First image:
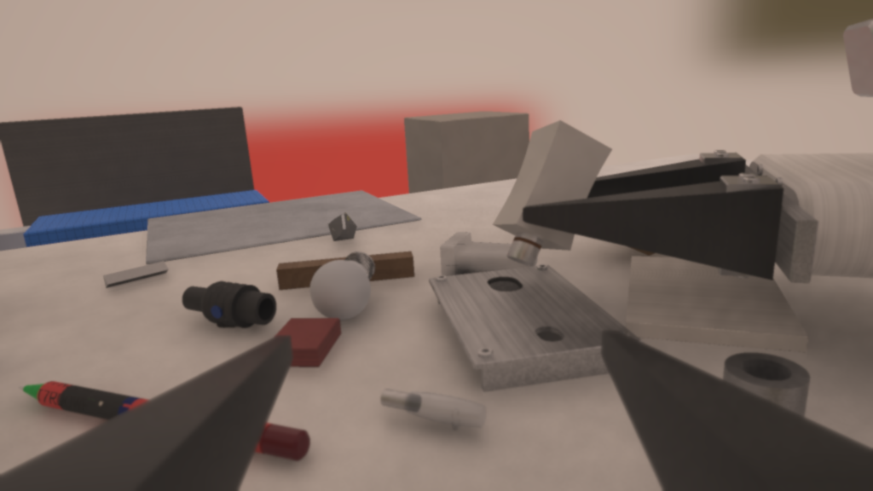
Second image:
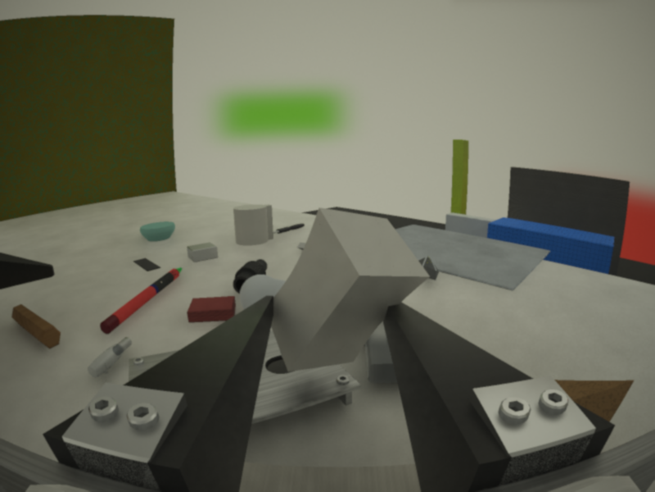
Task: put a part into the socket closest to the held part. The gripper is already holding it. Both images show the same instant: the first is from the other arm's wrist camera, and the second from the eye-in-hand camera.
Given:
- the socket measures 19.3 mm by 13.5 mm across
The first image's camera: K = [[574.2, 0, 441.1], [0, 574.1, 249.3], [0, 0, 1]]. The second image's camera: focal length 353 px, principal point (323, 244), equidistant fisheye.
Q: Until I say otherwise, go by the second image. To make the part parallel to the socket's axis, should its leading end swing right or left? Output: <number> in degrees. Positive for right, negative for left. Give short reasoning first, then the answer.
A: Leading end at (297, 352)
50 mm back along its center line: (355, 271)
If it were straight, that would be at (291, 236)
The difference has a component of 58.1 px right
At about 2.84 px/mm, that's 58.1 / 2.84 = 20.5 mm
Its rear end leans asin(20.5 / 50) = 24° that way, so its leading end points left
So: 24

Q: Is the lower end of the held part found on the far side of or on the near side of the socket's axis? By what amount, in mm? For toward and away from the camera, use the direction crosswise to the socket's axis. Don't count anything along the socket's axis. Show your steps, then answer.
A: The second image: leading end at (297, 352), socket at (287, 362)
The first image: leading end at (519, 261), socket at (504, 283)
Let g be the gap along the axis, d the offset away from the second image's camera, and s the offset to the right in the second image
s ≈ 4.4 mm
In the second image it looks 4.2 mm out along the axis: 0.83 g + 0.56 d - 0.01 s = 4.2
In the first image it looks 7.2 mm across the axis (right is positive): -1.0 d + 0.08 s = 7.2
Solving: g = 9.7 mm, d = -6.8 mm
So: 6.8 mm to the near side

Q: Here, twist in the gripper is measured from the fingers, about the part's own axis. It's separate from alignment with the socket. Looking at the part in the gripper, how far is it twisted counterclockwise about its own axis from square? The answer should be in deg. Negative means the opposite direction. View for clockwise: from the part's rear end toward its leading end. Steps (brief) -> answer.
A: Across its leading end, its midline runs from (293, 341) to (301, 362)
Square in the fingers, that would run from (297, 342) to (296, 362)
So it's rolled about 25° counterclockwise
So: 25

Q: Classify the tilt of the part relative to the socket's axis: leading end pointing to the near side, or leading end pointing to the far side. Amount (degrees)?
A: 24° to the far side

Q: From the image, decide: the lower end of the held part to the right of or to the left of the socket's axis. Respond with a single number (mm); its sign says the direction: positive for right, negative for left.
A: 4.4

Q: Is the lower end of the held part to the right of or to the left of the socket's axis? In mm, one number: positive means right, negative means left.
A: 4.4
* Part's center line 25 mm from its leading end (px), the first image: (540, 212)
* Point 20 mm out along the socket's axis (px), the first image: (503, 242)
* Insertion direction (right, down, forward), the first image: [0.05, 0.96, 0.28]
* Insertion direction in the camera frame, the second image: [0.02, 0.97, 0.26]
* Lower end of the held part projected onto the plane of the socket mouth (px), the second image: (298, 370)
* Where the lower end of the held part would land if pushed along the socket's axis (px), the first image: (519, 280)

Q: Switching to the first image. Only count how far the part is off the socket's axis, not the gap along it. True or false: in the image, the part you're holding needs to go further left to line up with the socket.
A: True

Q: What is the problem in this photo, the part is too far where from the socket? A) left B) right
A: B
